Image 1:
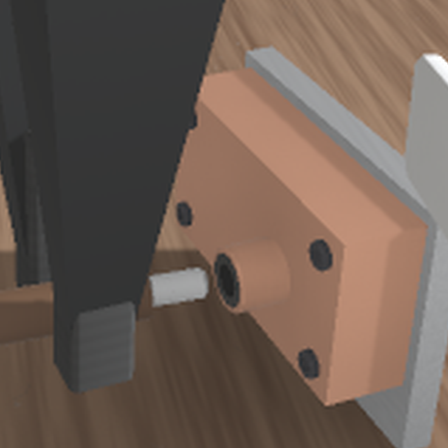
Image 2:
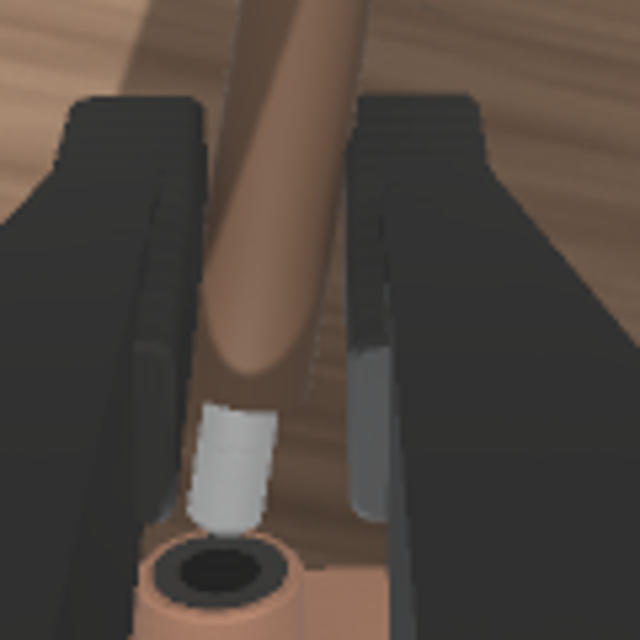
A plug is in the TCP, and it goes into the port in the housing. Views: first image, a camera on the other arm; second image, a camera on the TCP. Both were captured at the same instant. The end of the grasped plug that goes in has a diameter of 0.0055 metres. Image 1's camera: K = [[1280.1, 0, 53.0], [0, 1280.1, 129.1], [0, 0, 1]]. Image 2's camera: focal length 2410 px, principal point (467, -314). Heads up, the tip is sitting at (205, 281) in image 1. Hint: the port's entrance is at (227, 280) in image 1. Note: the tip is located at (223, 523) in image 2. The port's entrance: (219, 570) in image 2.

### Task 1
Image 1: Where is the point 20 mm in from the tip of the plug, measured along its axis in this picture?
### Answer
(98, 300)
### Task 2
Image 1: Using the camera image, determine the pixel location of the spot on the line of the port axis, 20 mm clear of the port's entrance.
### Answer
(126, 304)
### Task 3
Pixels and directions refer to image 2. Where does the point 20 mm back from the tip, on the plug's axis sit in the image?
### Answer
(263, 267)
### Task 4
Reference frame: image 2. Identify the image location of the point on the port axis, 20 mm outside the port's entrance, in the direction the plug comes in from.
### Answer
(216, 322)
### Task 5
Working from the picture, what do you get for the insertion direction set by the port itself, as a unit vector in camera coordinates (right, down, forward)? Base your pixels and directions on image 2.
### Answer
[-0.01, 0.98, 0.20]
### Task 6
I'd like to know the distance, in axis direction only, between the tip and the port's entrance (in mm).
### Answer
4.2
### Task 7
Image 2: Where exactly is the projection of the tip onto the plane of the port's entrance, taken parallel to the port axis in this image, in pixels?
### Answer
(223, 575)
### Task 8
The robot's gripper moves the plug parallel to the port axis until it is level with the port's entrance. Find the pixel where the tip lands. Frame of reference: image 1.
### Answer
(226, 276)
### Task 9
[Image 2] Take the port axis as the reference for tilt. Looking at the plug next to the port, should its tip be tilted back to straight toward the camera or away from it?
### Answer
Its tip should be tilted back away from the camera.
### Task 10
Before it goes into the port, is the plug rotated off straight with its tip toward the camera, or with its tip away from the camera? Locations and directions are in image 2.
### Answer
It's rotated with its tip toward the camera.
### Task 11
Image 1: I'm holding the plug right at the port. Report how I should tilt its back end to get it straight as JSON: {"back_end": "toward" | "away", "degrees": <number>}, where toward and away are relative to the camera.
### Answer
{"back_end": "toward", "degrees": 9.1}
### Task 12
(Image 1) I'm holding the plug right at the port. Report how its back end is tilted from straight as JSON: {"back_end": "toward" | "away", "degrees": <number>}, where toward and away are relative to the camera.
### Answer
{"back_end": "away", "degrees": 9.1}
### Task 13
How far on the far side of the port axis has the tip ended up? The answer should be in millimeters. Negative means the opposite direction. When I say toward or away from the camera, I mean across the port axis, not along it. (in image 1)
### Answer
-0.2
